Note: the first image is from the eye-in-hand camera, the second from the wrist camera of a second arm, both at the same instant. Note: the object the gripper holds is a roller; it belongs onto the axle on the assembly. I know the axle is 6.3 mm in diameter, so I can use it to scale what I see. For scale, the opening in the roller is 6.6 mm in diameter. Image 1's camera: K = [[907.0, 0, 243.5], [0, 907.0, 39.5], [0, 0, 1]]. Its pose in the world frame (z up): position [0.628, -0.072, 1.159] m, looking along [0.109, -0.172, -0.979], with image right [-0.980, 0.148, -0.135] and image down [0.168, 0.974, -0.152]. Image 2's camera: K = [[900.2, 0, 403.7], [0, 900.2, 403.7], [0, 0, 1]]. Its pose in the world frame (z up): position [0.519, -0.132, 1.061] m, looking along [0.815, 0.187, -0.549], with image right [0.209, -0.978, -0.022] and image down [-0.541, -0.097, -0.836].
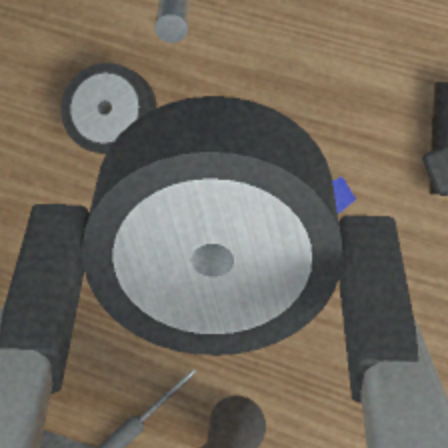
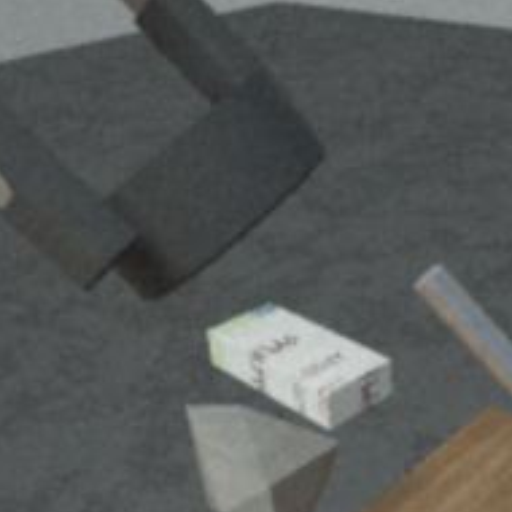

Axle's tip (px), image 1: [171, 28]
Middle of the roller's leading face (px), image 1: [215, 194]
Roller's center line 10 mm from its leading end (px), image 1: [213, 232]
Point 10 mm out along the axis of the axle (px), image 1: [167, 58]
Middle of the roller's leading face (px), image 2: [237, 226]
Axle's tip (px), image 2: [427, 276]
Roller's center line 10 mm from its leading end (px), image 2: [196, 179]
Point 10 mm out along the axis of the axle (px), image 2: [388, 234]
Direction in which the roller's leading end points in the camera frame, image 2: [0.61, 0.72, 0.35]
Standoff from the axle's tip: 2.8 cm
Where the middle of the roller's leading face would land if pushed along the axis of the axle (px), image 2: [351, 343]
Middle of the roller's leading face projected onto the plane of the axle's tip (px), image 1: [219, 97]

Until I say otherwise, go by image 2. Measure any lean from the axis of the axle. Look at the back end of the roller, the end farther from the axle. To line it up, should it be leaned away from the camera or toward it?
Away

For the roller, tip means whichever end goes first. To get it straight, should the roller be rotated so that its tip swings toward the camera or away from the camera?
Toward the camera

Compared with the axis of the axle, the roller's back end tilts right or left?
Right

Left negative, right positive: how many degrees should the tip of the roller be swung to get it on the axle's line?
4.0°

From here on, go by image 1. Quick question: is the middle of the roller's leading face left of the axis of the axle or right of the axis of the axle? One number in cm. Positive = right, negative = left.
1.0

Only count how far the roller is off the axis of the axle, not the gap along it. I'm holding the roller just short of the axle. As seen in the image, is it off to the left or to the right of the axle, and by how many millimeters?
To the right, 10 mm
